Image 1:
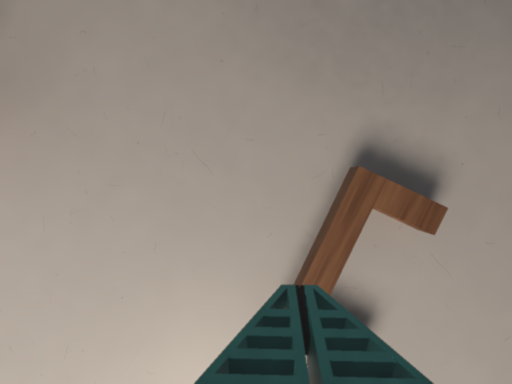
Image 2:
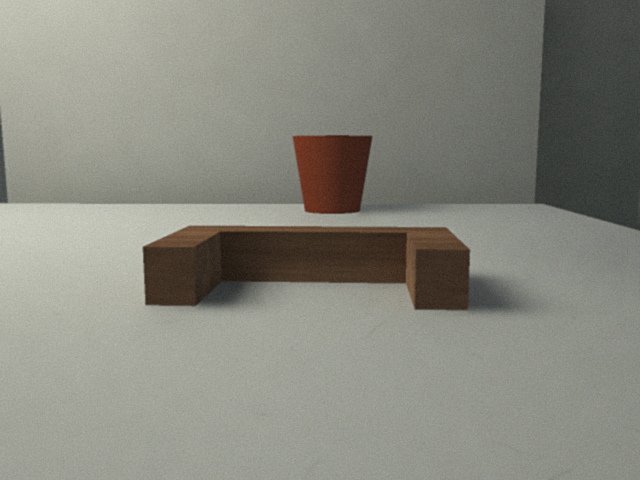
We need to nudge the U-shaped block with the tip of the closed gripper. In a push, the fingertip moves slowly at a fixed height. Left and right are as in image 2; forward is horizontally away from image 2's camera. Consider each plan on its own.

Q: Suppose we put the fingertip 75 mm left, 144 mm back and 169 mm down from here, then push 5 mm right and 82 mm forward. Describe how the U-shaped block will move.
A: It slides, and turns clockwise by about 25° (seen from above).

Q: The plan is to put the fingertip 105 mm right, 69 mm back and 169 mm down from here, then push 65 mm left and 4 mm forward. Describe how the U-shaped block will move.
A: It slides along with almost no turn.

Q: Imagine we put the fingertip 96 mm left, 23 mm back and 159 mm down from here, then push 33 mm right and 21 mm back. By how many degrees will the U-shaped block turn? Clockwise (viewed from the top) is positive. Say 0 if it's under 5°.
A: 0

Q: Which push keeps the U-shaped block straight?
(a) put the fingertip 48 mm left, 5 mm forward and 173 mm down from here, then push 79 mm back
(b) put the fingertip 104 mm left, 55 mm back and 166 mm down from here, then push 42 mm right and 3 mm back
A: (b)

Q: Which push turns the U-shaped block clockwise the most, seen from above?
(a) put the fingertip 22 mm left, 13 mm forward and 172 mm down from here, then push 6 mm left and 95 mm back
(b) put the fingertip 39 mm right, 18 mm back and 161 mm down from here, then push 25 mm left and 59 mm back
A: (b)

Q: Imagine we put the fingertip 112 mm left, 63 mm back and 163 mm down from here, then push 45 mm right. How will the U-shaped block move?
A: It slides along with almost no turn.
